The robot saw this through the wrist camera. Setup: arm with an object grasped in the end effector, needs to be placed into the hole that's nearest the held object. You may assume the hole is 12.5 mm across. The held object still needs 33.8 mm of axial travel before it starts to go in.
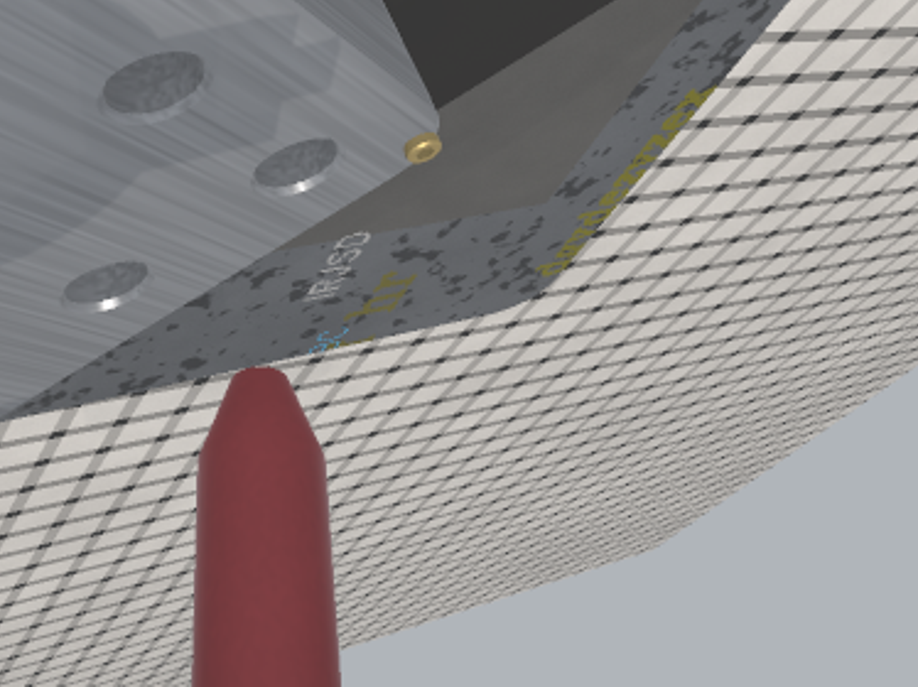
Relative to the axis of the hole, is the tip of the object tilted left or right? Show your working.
Tip at [259, 382]
20 mm back along its center line: [265, 646]
If it were straight, that would be at [334, 645]
The difference has a component of 66.9 px left
At about 12.76 px/mm, that's 66.9 / 12.76 = 5.2 mm
Its rear end leans asin(5.2 / 20) = 15° that way, so its tip points right
Final answer: right
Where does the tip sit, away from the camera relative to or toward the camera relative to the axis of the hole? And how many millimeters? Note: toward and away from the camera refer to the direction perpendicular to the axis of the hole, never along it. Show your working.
Tip at [259, 382], hole at [156, 89]
Gap along the axis ≈ 33.8 mm
Pushed straight in, it lands at [173, 80]
Its miss has a component of 3.5 px toward the camera
Scale that way ≈ 4.59 px/mm
Offset = 3.5 / 4.59 = 0.8 mm
Final answer: toward, 0.8 mm
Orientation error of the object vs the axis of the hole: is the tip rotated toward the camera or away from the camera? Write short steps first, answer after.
If it were straight, the object would be seen about 72° from end-on
It's seen about 62° from end-on
Its rear end leans 72 - 62 = 10° toward the camera, so its tip points away from the camera
Final answer: away
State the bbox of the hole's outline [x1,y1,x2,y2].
[104, 56, 206, 120]
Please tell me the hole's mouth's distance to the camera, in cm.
13.2 cm
